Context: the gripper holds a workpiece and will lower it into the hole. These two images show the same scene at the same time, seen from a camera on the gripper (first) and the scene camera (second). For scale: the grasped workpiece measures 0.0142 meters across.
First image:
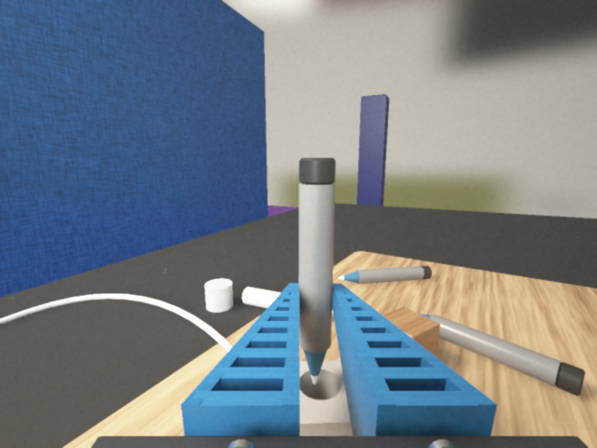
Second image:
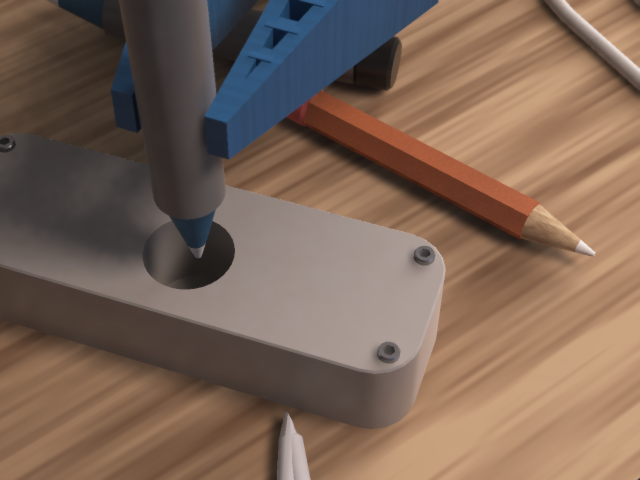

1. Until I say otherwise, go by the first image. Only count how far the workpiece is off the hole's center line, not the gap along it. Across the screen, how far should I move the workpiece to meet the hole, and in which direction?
2.3 mm to the right
